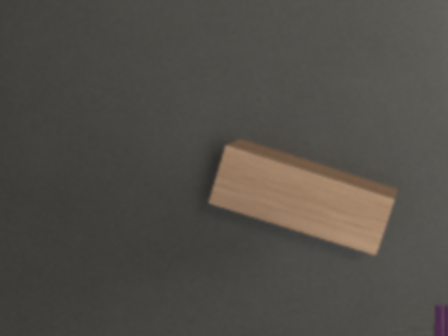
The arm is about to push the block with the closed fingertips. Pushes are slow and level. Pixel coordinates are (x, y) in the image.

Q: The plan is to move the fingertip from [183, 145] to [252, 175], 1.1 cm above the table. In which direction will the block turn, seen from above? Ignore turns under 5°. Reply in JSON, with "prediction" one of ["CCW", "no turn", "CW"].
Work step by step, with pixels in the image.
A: In the image, it goes mostly right.
The center of mass is at [307, 195].
The push's line passes through the center of mass.
Pushing right, through the center of mass, slides it with almost no turn.
Answer: {"prediction": "no turn"}
